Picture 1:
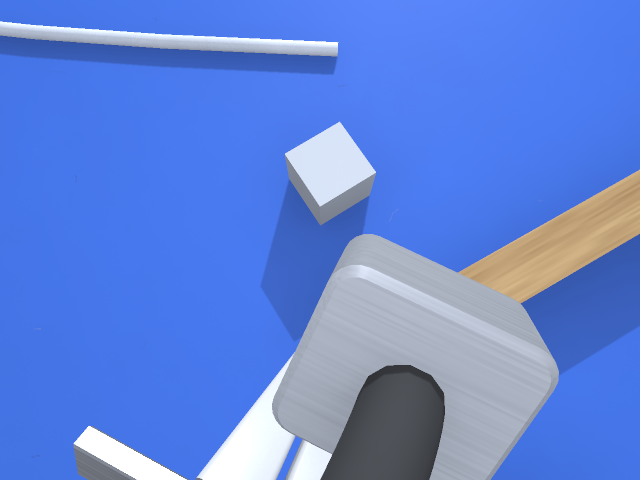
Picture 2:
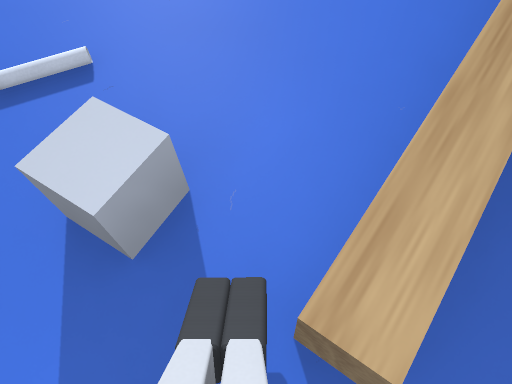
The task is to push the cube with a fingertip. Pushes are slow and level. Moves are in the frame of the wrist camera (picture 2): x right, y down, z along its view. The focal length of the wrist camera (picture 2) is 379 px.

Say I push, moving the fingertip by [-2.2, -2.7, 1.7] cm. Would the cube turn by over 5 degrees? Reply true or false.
true

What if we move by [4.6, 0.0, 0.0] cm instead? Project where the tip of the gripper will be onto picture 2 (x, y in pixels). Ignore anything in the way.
[422, 293]

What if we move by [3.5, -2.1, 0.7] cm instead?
[367, 203]
